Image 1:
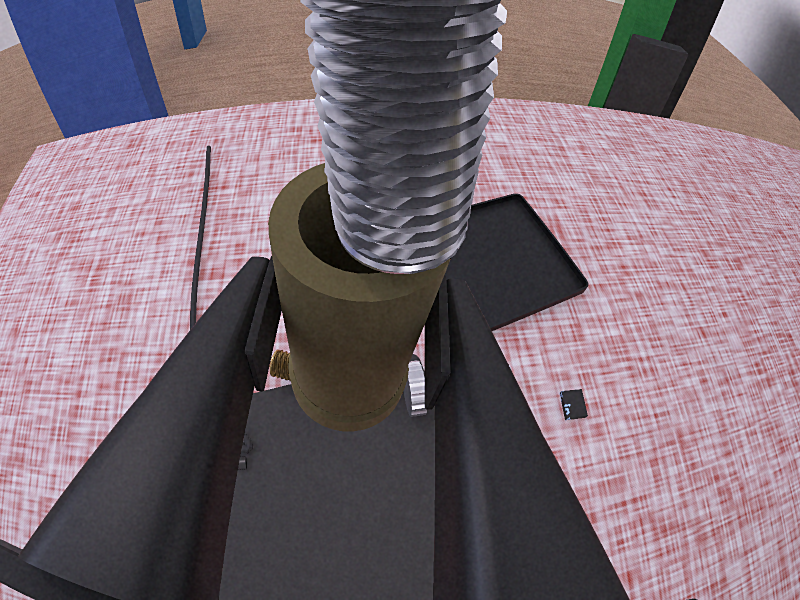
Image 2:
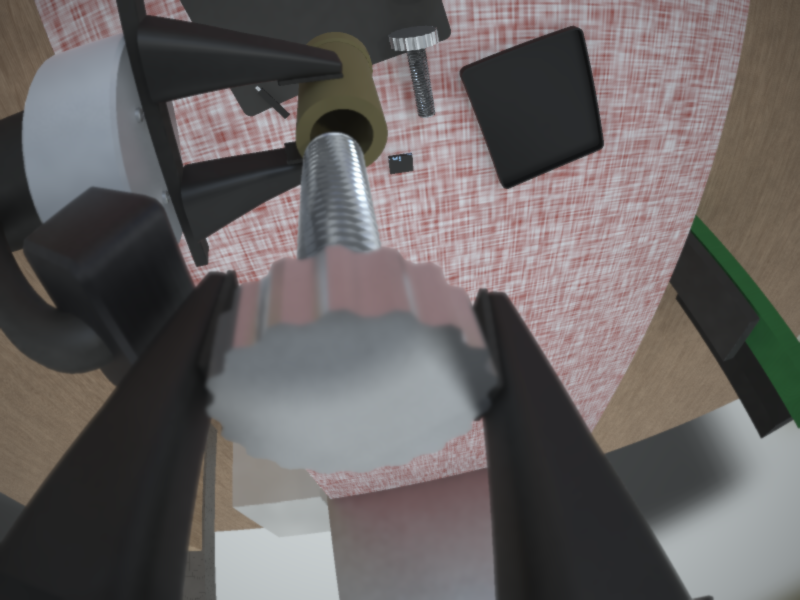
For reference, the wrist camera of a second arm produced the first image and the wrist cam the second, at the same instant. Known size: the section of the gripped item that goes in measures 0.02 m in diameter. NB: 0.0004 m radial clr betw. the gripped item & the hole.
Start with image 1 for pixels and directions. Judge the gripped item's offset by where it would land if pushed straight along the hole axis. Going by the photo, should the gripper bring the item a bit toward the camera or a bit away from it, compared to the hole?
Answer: A bit away from the camera, 3.0 mm.

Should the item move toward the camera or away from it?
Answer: away

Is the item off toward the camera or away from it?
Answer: toward

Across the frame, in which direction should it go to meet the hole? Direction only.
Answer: left

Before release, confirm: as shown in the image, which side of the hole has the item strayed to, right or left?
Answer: Right

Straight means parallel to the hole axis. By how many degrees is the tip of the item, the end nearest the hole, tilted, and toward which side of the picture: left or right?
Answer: 7° to the right
